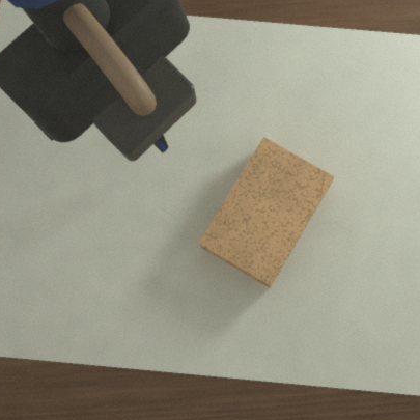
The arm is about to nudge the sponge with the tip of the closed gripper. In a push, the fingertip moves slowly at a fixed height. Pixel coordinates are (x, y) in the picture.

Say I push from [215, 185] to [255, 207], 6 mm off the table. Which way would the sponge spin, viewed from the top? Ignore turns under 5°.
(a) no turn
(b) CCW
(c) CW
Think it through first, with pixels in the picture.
In the picture, it goes mostly right.
The center of mass is at [266, 213].
The push's line passes through the center of mass.
Pushing right, through the center of mass, slides it with almost no turn.
Answer: a
